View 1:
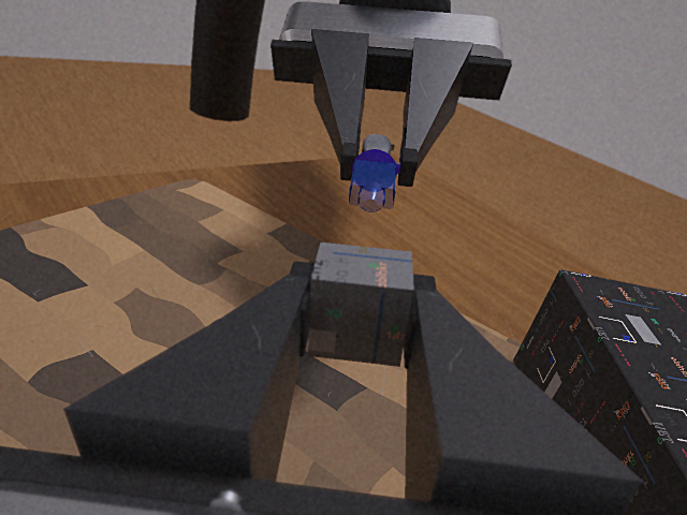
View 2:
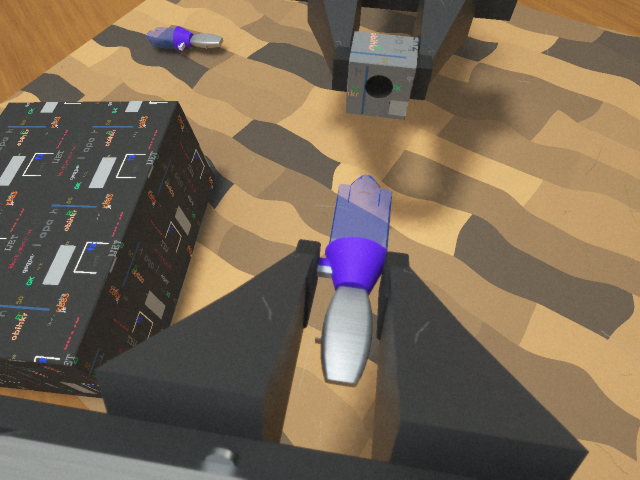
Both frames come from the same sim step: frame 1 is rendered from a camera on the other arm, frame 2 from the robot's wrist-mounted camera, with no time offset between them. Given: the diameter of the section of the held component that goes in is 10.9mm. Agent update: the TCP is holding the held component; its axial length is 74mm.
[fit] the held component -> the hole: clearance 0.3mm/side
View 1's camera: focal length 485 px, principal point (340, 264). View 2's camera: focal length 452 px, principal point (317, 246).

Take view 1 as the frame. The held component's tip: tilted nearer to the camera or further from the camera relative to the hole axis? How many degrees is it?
3 degrees further
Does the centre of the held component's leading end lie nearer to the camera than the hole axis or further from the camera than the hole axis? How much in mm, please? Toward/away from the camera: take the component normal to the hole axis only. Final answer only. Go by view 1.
0.0 mm
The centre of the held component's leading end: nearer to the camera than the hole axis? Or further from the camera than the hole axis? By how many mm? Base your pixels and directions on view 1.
0.0 mm
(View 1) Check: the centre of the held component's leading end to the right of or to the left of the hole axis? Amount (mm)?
0.0 mm
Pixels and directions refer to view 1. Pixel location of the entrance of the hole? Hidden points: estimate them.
(363, 277)
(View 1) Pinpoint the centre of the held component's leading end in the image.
(370, 205)
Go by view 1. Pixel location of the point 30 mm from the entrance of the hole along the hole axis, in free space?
(368, 230)
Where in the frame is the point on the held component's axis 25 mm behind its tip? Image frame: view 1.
(373, 178)
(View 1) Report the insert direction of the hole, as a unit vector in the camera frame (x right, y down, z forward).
[-0.10, 0.53, -0.84]
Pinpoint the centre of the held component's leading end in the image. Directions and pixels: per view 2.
(366, 180)
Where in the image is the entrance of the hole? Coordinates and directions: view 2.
(378, 87)
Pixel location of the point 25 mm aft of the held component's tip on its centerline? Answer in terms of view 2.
(359, 236)
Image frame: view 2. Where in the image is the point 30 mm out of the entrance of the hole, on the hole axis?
(372, 138)
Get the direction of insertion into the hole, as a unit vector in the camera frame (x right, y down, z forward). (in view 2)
[0.16, -0.84, 0.52]
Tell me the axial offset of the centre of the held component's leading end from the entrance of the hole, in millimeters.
50.6
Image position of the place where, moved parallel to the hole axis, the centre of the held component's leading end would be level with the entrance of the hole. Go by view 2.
(378, 86)
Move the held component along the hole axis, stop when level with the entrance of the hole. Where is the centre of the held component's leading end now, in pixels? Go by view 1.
(363, 277)
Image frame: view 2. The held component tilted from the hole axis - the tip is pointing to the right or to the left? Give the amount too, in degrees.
0 degrees
